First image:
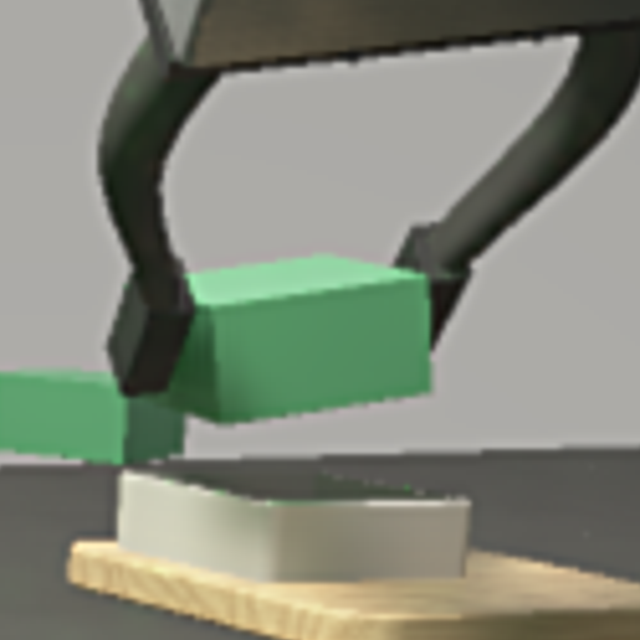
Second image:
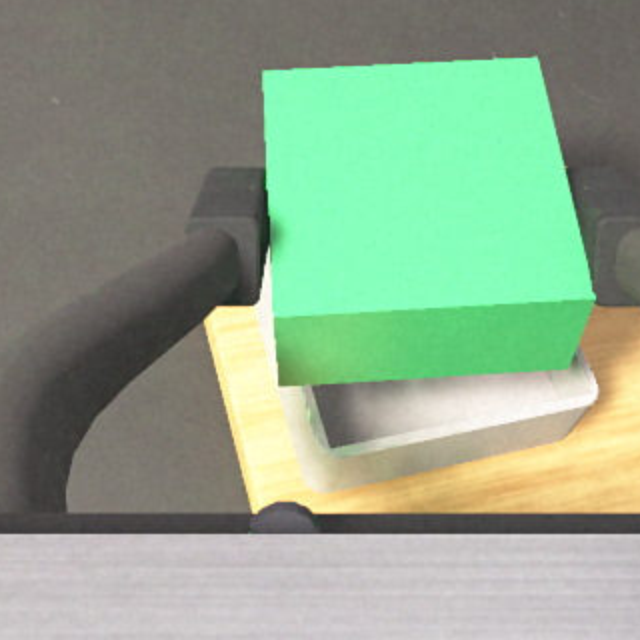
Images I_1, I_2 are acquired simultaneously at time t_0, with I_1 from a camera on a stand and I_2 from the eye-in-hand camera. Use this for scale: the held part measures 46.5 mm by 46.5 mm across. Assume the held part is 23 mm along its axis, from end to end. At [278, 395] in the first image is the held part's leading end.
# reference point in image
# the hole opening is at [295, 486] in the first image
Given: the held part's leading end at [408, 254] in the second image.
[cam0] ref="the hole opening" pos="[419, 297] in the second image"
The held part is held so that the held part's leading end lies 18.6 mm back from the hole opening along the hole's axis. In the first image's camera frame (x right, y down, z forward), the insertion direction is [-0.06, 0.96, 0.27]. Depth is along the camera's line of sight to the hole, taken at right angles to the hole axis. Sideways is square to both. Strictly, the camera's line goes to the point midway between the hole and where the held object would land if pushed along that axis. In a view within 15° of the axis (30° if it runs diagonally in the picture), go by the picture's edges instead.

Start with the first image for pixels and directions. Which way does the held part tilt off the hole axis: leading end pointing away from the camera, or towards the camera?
Away

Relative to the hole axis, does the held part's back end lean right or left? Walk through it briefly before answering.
Leading end at [278, 395]
20 mm back along its center line: [273, 295]
If it were straight, that would be at [286, 294]
The difference has a component of 13.7 px left
At about 4.93 px/mm, that's 13.7 / 4.93 = 2.8 mm
Its back end leans asin(2.8 / 20) = 8° that way, so its leading end points right
Final answer: Left

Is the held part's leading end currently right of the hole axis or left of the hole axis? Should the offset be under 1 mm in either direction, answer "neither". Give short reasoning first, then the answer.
Leading end at [278, 395], hole at [295, 486]
Gap along the axis ≈ 18.6 mm
Pushed straight in, it lands at [271, 487]
Its miss has a component of 23.6 px left
Scale that way ≈ 4.83 px/mm
Offset = 23.6 / 4.83 = 4.9 mm
Final answer: Left

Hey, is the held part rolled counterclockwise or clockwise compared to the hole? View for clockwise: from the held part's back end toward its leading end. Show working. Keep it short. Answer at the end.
Across its leading end, its midline runs from [174, 411] to [380, 379]
Matched to the hole, that would run from [186, 414] to [367, 377]
So it's rolled about 13° clockwise
Final answer: Clockwise

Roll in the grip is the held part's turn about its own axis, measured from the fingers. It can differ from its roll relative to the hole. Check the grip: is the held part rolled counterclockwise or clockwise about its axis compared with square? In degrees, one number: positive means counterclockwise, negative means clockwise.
4

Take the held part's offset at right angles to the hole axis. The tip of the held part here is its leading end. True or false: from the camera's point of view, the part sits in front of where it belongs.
True

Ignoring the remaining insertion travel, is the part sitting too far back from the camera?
No.
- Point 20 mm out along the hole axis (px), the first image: [303, 388]
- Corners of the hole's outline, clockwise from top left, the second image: [256, 207], [491, 175], [593, 393], [330, 449]
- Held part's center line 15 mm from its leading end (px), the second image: [413, 205]
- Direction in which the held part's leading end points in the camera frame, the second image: [0.00, 0.60, 0.80]
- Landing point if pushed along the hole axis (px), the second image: [385, 310]

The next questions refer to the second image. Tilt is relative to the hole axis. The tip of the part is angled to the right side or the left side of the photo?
It is angled to the right side.

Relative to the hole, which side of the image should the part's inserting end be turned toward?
Left

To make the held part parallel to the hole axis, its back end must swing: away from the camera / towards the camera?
Away

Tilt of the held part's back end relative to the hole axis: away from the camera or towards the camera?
Towards
